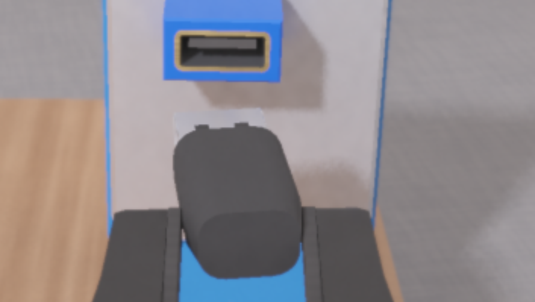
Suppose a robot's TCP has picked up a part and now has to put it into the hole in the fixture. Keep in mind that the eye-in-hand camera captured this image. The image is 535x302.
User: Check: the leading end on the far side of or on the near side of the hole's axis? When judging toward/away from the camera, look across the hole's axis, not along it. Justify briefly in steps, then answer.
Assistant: Leading end at [217, 124], hole at [222, 51]
Gap along the axis ≈ 14.8 mm
Pushed straight in, it lands at [218, 83]
Its miss has a component of 32.3 px to the far side
Scale that way ≈ 6.51 px/mm
Offset = 32.3 / 6.51 = 5.0 mm
So: far side
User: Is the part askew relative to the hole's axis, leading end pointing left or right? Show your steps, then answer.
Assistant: Leading end at [217, 124]
30 mm back along its center line: [244, 226]
If it were straight, that would be at [215, 228]
The difference has a component of 29.0 px right
At about 8.49 px/mm, that's 29.0 / 8.49 = 3.4 mm
Its back end leans asin(3.4 / 30) = 7° that way, so its leading end points left
So: left
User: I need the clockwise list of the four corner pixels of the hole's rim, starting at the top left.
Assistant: [179, 34], [265, 36], [264, 67], [179, 66]
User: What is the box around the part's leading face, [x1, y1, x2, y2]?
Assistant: [173, 107, 261, 142]
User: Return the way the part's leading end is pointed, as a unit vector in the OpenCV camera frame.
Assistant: [-0.11, -0.48, 0.87]
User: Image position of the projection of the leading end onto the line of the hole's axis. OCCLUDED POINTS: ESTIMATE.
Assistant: [221, 90]
